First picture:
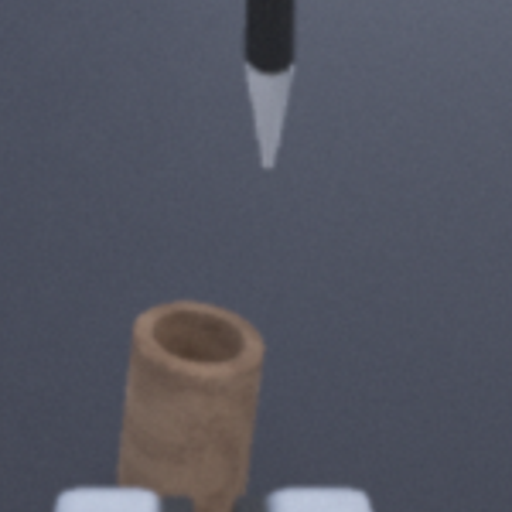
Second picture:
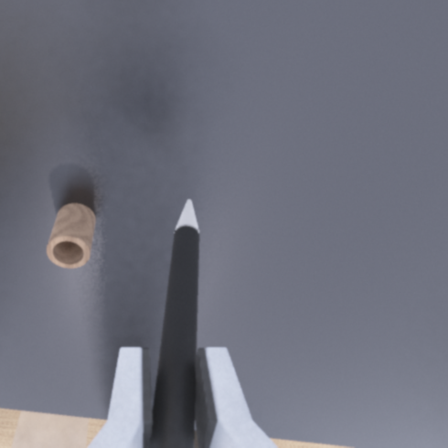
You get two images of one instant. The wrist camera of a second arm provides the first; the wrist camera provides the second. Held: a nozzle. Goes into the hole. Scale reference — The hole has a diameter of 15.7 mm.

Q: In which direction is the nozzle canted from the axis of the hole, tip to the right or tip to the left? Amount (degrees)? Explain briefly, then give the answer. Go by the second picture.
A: Tip at x=189, y=201
50 mm back along its center line: x=183, y=284
If it were straight, that would be at x=208, y=286
The difference has a component of 25.0 px to the left
At about 3.05 px/mm, that's 25.0 / 3.05 = 8.2 mm
Its back end leans asin(8.2 / 50) = 9° that way, so its tip points to the right
Answer: Right, 9 degrees

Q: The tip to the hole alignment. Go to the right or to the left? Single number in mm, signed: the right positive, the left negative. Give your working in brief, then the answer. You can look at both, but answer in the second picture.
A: Tip at x=189, y=201, hole at x=68, y=253
Gap along the axis ≈ 1.6 mm
Pushed straight in, it lands at x=188, y=199
Its miss has a component of 117.6 px to the right
Scale that way ≈ 2.11 px/mm
Offset = 117.6 / 2.11 = 55.7 mm
Answer: -55.7

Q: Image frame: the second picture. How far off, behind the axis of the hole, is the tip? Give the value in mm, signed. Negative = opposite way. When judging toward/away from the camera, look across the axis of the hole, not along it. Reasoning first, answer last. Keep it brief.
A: The second picture: tip at x=189, y=201, hole at x=68, y=253
The first picture: tip at x=268, y=165, hole at x=198, y=336
Let g be the gap along the axis, d the offset away from the second picture's camera, and s the offset to the right in the second picture
s ≈ 55.7 mm
In the second picture it looks -33.1 mm out along the axis: 0.69 g + 0.71 d - 0.16 s = -33.1
In the first picture it looks 35.2 mm out along the axis: 0.85 g - 0.34 d + 0.39 s = 35.2
Solving: g = 1.6 mm, d = -35.6 mm
Answer: -35.6
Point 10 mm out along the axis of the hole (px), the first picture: x=205, y=282
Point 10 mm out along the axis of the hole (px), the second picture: x=64, y=267
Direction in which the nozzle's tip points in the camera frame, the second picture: [0.16, -0.54, 0.82]
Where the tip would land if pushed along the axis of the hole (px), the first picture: x=267, y=172
